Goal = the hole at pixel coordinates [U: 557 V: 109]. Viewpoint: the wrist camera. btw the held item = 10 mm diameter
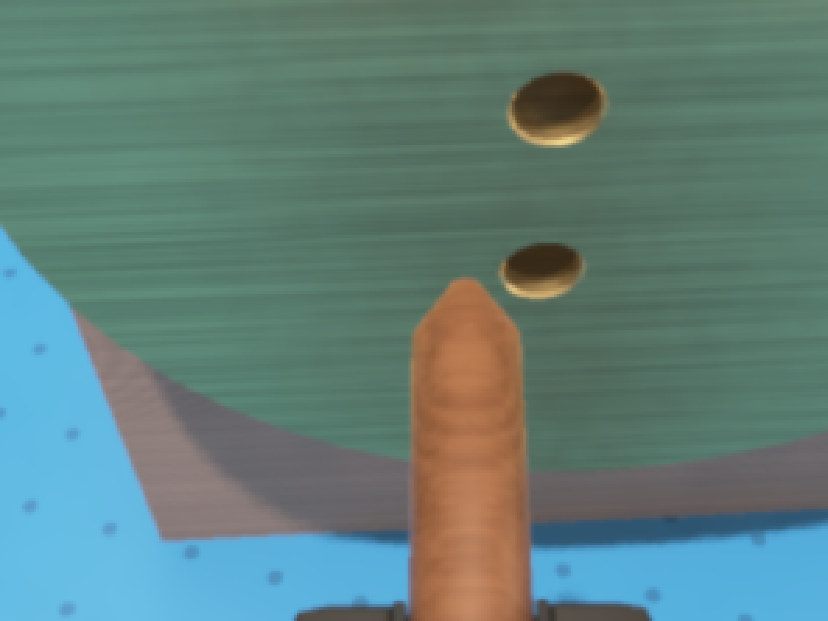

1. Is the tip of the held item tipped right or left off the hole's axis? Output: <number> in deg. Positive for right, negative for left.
3
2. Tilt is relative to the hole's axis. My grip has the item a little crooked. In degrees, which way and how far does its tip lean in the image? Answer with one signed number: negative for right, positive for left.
-3°
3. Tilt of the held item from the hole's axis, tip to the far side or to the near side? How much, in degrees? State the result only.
near side, 3°
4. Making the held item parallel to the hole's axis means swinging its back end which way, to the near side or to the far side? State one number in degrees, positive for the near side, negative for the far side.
3
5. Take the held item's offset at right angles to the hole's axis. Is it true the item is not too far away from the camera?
Yes
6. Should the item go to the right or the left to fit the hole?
It should go to the right.
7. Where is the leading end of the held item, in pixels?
[465, 287]
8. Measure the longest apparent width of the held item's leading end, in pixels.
30 px
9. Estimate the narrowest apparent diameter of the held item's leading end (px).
18 px
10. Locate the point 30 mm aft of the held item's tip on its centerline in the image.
[470, 588]
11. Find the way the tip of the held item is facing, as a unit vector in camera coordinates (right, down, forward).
[0.00, -0.80, 0.60]
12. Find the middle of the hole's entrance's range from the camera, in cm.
13.7 cm
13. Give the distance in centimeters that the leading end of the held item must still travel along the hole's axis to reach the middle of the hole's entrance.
2.7 cm
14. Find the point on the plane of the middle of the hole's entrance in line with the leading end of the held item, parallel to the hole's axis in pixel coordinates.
[449, 95]
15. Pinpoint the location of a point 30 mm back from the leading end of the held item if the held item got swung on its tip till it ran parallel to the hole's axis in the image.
[489, 580]
